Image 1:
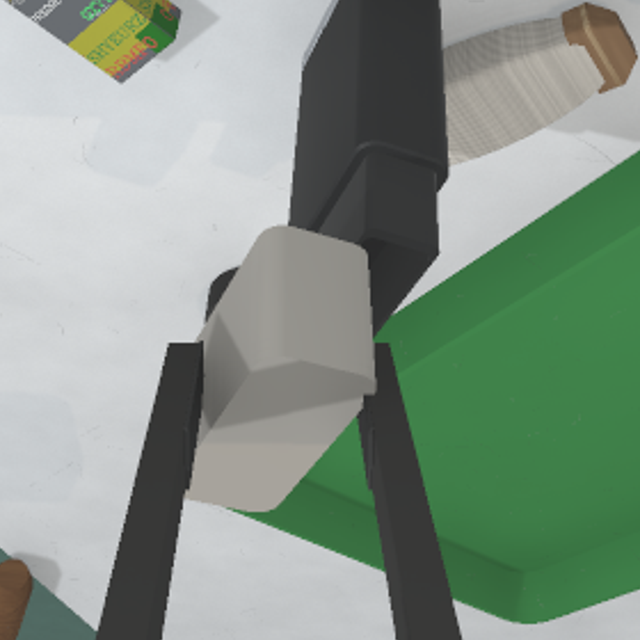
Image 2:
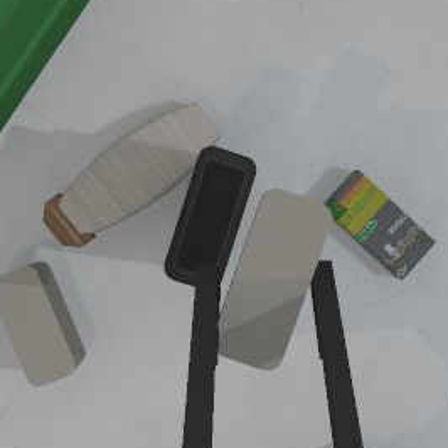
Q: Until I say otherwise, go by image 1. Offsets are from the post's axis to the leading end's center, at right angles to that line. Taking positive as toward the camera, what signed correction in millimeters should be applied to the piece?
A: -14.9 mm

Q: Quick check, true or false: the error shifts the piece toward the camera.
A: True

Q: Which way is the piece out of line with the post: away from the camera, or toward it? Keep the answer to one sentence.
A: It is out of line toward the camera.

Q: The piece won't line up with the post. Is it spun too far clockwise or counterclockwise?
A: It's spun 1.8° too far clockwise.

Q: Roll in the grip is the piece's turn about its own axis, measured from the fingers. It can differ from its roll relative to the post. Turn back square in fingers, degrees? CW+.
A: -22.1°

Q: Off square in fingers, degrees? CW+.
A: +22.1°

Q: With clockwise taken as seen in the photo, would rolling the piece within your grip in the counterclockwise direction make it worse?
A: No

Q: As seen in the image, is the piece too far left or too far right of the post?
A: Too far left

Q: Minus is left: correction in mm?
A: 16.2 mm

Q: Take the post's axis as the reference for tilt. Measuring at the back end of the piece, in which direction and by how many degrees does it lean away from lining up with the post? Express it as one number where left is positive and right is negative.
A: -3.7°

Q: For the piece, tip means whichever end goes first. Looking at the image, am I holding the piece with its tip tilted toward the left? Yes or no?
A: Yes

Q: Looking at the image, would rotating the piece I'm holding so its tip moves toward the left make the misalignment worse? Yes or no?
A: Yes
